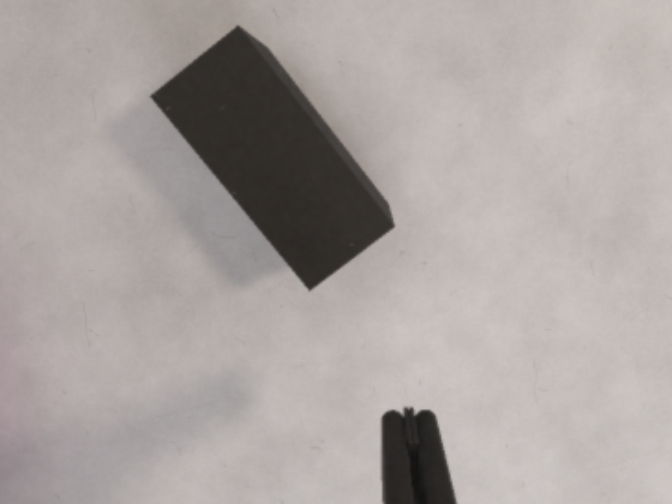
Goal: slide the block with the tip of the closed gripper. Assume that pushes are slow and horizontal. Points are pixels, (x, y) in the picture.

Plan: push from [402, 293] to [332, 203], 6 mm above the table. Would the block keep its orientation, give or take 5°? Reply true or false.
true
